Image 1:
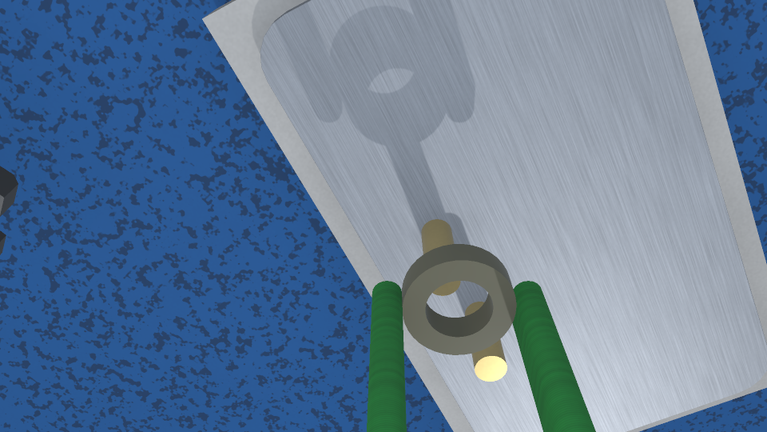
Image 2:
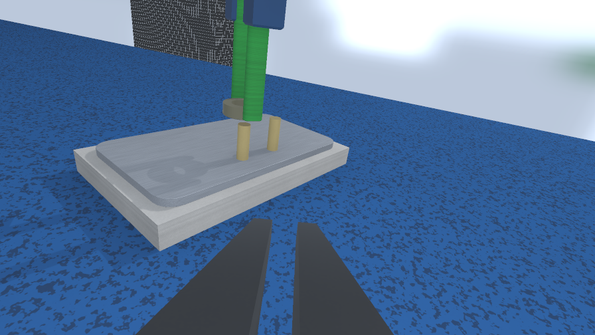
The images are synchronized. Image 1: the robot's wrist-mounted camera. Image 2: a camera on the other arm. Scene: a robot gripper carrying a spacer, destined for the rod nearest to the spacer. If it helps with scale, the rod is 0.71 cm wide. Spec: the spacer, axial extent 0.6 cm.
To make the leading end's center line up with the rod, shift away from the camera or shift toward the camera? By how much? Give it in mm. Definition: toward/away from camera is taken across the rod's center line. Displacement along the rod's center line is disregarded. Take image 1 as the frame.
Away, 0.6 mm
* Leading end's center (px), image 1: (456, 290)
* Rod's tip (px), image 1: (443, 281)
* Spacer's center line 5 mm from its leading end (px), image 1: (458, 305)
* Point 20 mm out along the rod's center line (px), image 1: (451, 342)
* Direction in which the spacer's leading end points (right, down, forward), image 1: [0.00, -0.45, 0.89]
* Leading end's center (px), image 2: (242, 114)
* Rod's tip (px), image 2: (244, 124)
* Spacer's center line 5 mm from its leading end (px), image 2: (242, 105)
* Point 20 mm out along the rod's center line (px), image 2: (246, 88)
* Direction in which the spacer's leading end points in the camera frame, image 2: [-0.13, 0.90, 0.43]
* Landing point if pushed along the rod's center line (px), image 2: (241, 123)
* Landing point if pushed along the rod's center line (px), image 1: (453, 277)

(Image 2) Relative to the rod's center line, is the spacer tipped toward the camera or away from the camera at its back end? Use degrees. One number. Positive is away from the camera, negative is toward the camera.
0

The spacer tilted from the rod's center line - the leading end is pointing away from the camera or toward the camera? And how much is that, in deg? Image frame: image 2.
0°
